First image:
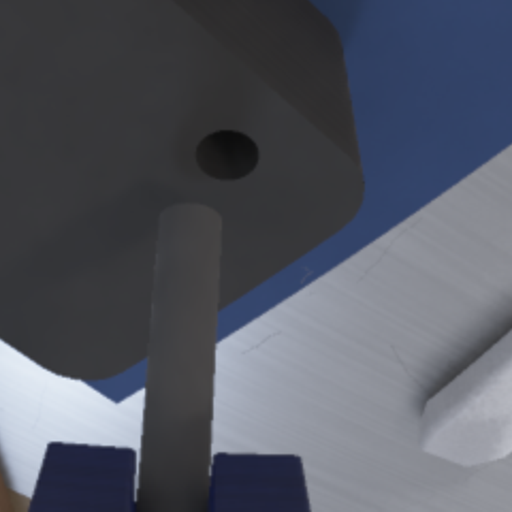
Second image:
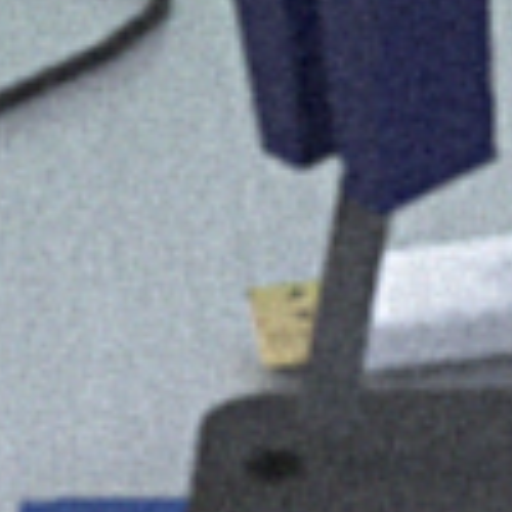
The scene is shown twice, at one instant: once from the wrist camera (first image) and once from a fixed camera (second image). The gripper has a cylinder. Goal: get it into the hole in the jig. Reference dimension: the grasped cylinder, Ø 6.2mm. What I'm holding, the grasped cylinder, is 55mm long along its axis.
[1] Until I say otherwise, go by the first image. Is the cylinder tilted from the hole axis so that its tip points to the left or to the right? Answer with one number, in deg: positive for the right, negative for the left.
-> 1
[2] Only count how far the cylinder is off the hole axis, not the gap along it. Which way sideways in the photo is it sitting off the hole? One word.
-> left
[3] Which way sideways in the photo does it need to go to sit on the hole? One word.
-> right
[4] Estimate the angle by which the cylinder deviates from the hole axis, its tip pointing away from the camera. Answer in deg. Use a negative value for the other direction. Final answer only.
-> -18
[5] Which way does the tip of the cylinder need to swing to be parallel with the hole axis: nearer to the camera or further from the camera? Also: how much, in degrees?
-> 18° further
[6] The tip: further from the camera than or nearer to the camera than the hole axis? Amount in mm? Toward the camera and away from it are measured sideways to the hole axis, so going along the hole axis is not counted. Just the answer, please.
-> 4.6 mm further
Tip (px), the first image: (190, 219)
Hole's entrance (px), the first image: (227, 155)
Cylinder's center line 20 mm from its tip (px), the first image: (178, 405)
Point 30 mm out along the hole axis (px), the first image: (223, 383)
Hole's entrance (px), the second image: (273, 465)
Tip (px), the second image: (323, 421)
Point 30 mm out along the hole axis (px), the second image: (252, 212)
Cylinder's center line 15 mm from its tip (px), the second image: (349, 287)
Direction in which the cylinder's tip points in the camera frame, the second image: [-0.21, 0.86, 0.46]
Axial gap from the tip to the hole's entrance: 4.8 mm
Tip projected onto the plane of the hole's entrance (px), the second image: (326, 461)
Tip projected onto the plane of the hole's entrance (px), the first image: (192, 189)
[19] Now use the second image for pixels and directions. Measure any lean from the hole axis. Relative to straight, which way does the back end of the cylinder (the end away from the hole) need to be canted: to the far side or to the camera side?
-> Camera side
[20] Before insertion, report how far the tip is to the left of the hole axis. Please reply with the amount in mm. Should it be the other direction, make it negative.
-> -5.7
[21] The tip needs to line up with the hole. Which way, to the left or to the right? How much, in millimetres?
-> 5.7 mm left
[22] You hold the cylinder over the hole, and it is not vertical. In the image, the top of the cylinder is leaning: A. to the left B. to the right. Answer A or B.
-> B
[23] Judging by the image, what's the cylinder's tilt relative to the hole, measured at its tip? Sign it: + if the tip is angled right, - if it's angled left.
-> -14°
